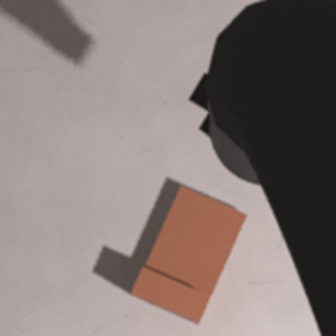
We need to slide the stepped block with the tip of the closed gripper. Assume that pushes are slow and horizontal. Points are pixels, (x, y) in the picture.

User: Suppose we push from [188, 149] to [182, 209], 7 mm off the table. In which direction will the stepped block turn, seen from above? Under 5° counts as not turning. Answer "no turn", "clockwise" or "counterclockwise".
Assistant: no turn
